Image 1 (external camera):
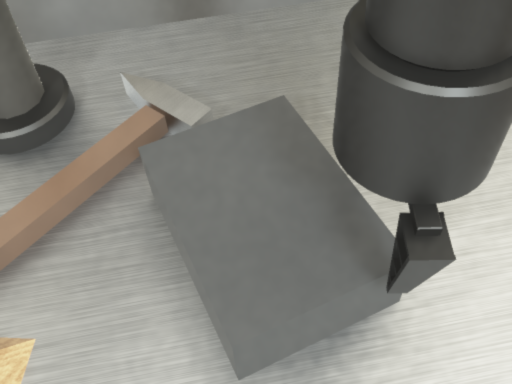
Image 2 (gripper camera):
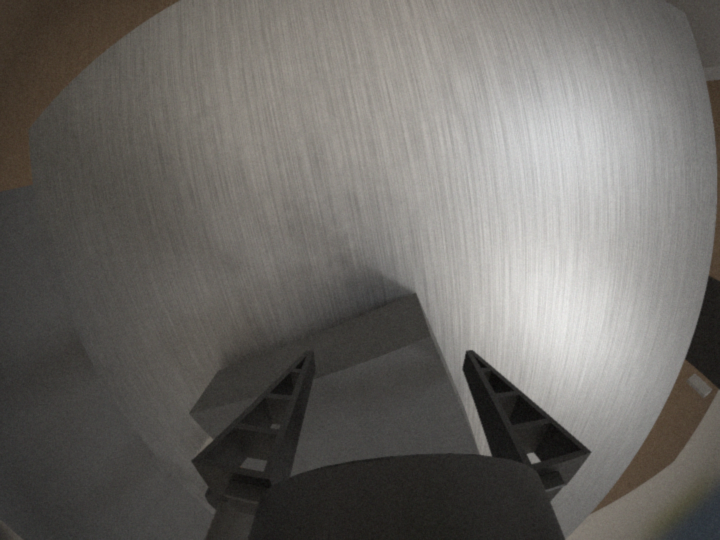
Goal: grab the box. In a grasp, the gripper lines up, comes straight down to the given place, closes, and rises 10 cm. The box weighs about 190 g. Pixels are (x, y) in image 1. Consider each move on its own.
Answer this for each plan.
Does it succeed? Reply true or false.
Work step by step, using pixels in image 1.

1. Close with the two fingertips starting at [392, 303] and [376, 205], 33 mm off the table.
Way in: clear.
The fingers overlap it by 14 mm from their tips.
They meet a corner or a slope.
That's too steep for friction to hold.
Answer: false

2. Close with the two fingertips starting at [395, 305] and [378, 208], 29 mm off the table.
Way in: clear.
The fingers overlap it by 19 mm from their tips.
They meet a corner or a slope.
That's too steep for friction to hold.
Answer: false
